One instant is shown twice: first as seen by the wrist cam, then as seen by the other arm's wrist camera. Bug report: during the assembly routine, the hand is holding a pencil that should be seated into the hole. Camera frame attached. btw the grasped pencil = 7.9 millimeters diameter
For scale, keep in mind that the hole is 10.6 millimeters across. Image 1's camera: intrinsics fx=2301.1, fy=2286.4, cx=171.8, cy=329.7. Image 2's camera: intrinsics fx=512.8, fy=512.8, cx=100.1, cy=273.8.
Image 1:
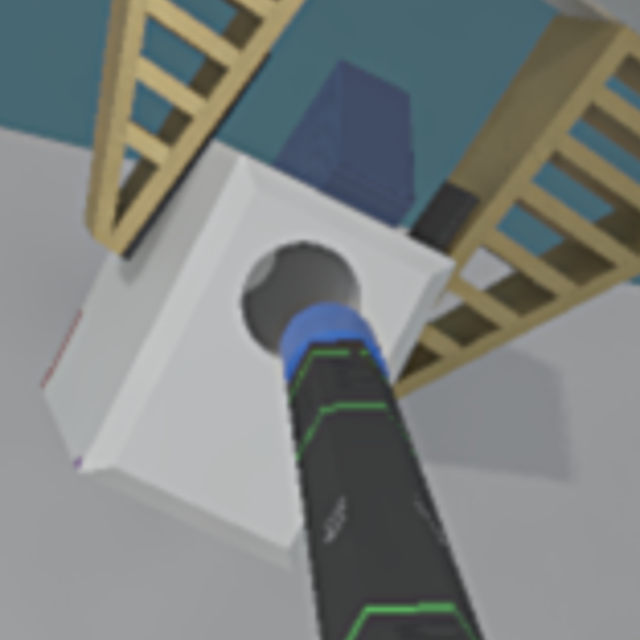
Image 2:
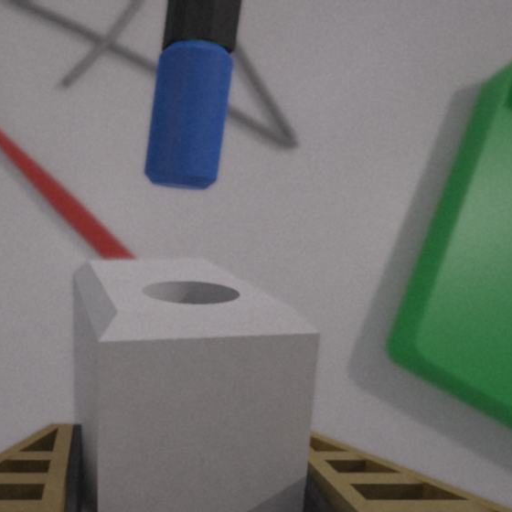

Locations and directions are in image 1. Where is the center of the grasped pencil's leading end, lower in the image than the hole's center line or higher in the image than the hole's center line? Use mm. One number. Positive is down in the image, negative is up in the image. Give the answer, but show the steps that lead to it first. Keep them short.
Leading end at [329, 349], hole at [301, 302]
Gap along the axis ≈ 11.2 mm
Pushed straight in, it lands at [302, 327]
Its miss has a component of 25.8 px down in the image
Scale that way ≈ 11.5 px/mm
Offset = 25.8 / 11.5 = 2.2 mm
=> 2.2
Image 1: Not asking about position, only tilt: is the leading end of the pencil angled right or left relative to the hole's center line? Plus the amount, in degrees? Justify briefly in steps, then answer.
Leading end at [329, 349]
50 mm back along its center line: [367, 503]
If it were straight, that would be at [497, 484]
The difference has a component of 127.1 px left
At about 16.43 px/mm, that's 127.1 / 16.43 = 7.7 mm
Its tail end leans asin(7.7 / 50) = 9° that way, so its leading end points right
=> right, 9°
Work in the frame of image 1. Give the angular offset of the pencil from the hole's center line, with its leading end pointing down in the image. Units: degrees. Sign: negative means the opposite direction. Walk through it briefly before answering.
Leading end at [329, 349]
50 mm back along its center line: [367, 503]
If it were straight, that would be at [497, 484]
The difference has a component of 16.7 px down in the image
At about 16.33 px/mm, that's 16.7 / 16.33 = 1.0 mm
Its tail end leans asin(1.0 / 50) = 1° that way, so its leading end points up in the image
=> -1
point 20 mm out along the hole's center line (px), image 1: [350, 339]
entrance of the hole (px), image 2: [190, 291]
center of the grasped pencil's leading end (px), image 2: [178, 186]
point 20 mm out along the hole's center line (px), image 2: [198, 99]
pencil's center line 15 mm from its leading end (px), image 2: [198, 42]
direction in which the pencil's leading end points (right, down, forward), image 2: [-0.12, 0.99, 0.10]
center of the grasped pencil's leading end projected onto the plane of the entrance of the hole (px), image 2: [175, 287]
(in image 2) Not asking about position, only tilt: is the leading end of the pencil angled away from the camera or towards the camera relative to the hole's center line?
towards
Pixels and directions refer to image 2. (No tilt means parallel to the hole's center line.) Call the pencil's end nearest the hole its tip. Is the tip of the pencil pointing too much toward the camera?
Yes
